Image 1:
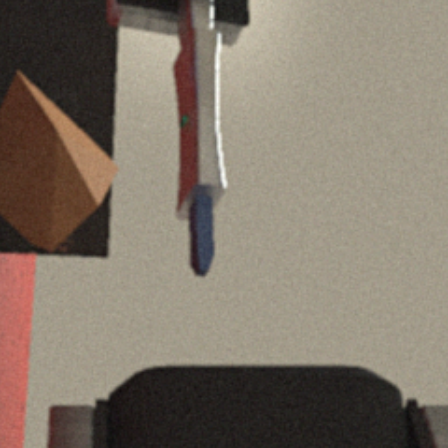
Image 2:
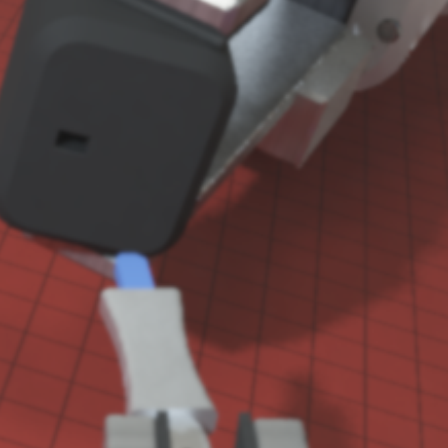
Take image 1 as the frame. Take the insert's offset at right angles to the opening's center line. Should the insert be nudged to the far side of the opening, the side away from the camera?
Yes
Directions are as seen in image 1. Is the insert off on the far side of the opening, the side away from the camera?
No
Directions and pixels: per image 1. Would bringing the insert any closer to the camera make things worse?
Yes
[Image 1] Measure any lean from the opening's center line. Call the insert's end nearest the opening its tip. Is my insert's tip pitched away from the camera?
Yes.
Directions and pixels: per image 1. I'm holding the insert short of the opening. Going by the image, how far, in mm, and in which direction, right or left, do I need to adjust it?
3.7 mm, right
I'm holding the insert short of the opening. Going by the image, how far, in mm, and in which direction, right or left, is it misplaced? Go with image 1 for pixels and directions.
3.7 mm, left
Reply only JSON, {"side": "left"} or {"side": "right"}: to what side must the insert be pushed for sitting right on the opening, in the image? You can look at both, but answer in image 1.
{"side": "right"}
